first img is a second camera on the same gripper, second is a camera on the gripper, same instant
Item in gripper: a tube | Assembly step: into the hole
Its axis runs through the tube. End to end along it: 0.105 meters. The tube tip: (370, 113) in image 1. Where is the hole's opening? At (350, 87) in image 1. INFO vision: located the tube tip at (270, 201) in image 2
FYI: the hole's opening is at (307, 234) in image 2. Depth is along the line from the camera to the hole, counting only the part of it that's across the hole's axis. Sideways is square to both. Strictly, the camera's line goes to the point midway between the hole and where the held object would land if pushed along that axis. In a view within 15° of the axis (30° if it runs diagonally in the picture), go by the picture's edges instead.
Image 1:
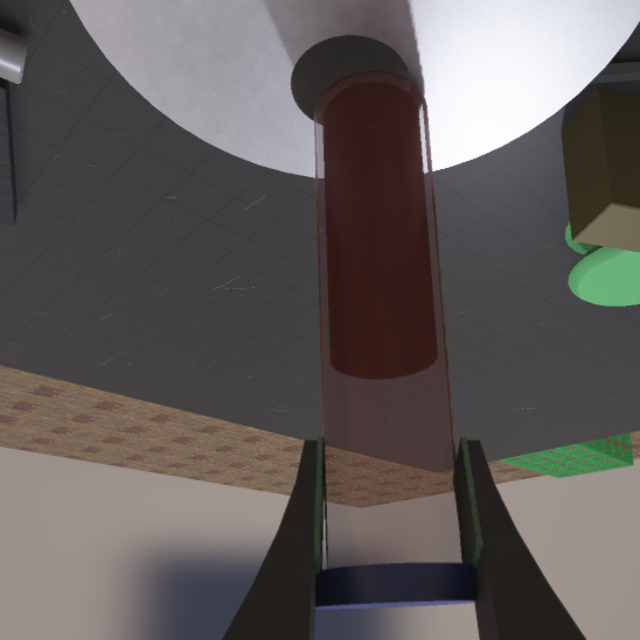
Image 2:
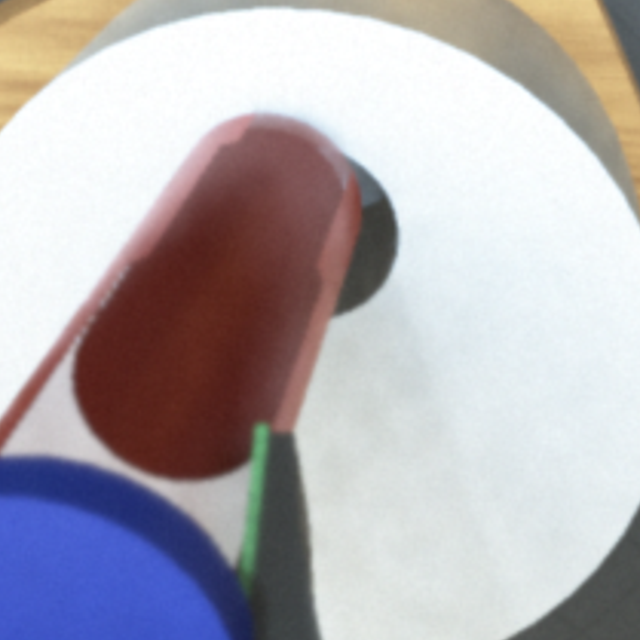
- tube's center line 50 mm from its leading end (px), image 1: (381, 322)
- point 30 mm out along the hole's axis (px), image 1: (350, 210)
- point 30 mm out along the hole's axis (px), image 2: (280, 321)
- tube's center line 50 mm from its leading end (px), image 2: (193, 357)
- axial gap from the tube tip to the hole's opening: 2 mm
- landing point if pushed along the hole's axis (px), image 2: (272, 197)
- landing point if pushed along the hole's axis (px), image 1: (370, 106)
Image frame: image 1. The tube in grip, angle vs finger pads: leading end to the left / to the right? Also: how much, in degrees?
left, 2 deg
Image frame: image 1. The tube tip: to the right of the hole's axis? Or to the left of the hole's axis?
right
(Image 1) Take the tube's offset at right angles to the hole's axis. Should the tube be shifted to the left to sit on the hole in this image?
Yes
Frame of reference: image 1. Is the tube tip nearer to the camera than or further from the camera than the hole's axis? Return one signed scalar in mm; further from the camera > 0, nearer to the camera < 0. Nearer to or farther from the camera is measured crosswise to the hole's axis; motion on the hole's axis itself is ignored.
5
